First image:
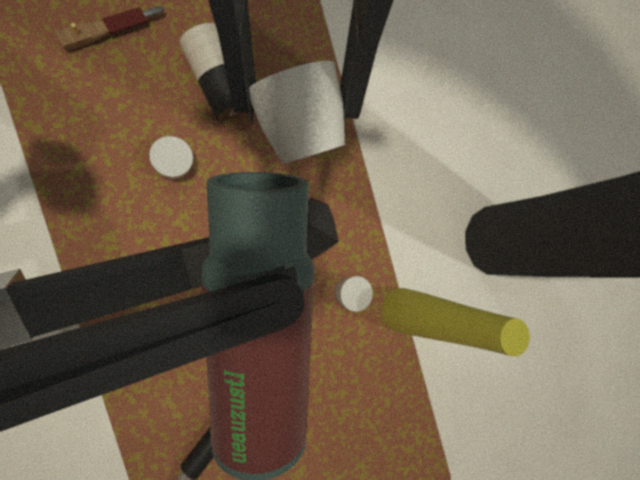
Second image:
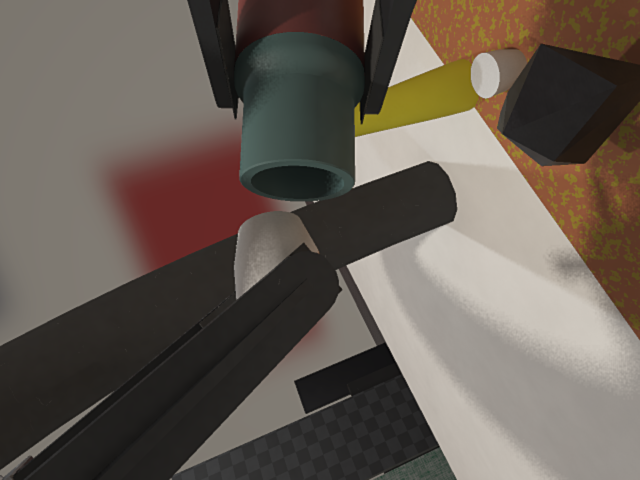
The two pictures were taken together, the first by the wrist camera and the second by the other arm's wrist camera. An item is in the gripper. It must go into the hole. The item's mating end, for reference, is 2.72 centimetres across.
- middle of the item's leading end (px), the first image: (313, 154)
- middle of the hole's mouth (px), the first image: (258, 180)
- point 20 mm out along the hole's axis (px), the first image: (258, 119)
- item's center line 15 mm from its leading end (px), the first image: (299, 108)
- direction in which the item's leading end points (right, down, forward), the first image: [0.29, 0.93, 0.22]
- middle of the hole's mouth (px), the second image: (297, 184)
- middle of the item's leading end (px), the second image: (270, 229)
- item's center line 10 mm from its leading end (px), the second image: (275, 255)
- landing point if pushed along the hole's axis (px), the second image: (271, 200)
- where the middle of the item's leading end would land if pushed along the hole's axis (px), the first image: (312, 184)
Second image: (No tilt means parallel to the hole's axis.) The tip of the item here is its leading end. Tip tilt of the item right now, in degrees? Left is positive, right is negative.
+12°
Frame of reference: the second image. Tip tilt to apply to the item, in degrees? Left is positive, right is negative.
-12°
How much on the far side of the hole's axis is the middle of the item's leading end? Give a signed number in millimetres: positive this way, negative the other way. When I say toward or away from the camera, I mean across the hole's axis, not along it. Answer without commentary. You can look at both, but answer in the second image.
16.7
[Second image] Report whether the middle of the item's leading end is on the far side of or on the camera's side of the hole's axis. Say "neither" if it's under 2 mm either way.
far side
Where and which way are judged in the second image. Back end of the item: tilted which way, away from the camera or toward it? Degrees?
Toward the camera, 17°
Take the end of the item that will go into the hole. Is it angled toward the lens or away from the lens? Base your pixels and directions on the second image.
Away from the lens
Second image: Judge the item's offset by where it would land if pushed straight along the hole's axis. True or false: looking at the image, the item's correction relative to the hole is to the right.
True
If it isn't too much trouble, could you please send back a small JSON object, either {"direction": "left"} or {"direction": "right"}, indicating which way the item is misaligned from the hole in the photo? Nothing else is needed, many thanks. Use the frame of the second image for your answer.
{"direction": "left"}
